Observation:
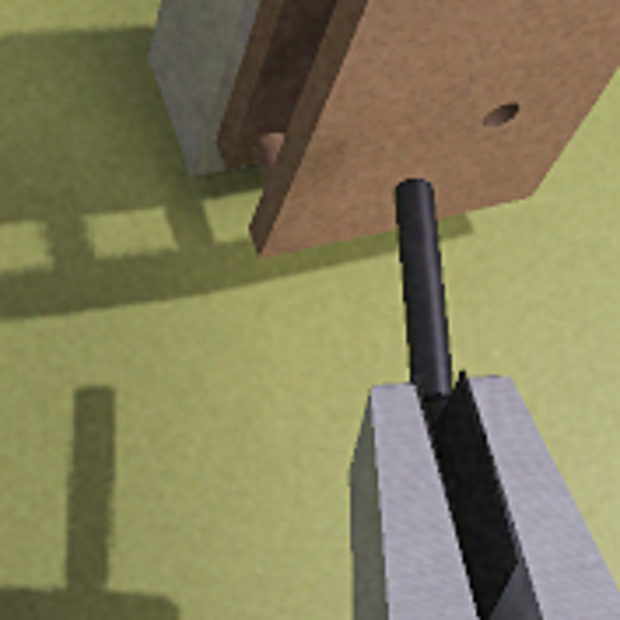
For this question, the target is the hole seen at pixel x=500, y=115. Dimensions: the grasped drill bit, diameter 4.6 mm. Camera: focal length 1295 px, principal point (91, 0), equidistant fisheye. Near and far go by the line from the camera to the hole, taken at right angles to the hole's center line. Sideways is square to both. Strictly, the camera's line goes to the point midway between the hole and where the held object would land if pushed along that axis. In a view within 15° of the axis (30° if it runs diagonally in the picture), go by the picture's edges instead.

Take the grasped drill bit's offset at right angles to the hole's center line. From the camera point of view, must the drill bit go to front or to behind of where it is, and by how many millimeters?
To behind, 18.6 mm
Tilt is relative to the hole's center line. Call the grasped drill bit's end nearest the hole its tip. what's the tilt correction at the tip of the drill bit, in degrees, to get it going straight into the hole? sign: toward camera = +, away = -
+9°
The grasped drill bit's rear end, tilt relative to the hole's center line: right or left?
Left
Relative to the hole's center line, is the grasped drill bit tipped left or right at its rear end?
Left
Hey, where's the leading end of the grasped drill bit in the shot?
(413, 186)
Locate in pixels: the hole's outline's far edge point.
(504, 123)
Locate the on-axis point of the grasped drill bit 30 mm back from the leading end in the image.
(435, 430)
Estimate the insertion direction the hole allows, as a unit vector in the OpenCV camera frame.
[-0.25, -0.76, 0.60]
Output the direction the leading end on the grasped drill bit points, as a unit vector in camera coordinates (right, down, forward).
[0.05, -0.77, 0.64]
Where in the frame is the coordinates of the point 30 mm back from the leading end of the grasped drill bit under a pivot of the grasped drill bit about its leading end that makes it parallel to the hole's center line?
(514, 418)
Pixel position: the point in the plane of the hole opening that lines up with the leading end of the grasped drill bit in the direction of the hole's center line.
(376, 105)
